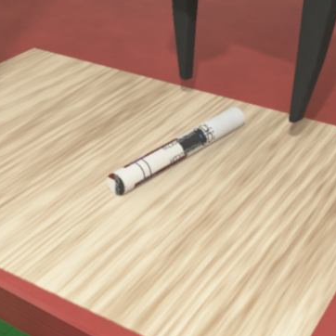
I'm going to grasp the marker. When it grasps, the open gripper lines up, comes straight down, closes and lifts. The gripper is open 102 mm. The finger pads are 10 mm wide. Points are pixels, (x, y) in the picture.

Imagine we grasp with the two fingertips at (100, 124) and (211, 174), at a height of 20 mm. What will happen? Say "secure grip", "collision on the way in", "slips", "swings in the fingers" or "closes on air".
closes on air
